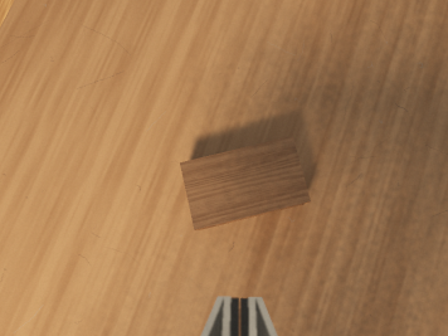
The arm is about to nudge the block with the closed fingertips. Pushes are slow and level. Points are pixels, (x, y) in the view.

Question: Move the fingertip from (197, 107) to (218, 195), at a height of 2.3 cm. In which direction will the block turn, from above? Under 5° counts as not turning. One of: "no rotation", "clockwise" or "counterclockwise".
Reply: counterclockwise
